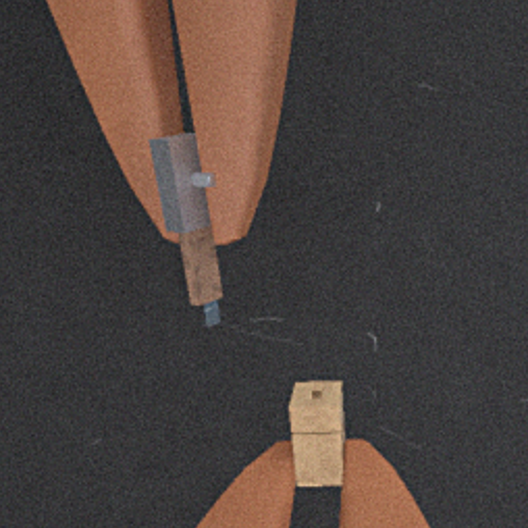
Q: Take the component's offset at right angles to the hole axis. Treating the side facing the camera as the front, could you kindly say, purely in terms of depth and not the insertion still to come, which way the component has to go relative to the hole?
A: Toward the front
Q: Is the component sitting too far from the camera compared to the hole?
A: Yes
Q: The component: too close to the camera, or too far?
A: Too far
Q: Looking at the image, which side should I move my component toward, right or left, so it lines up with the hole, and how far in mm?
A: Right, 24.4 mm
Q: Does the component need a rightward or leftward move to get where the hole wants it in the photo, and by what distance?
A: Rightward, 24.4 mm
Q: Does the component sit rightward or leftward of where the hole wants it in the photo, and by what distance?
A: Leftward, 24.4 mm
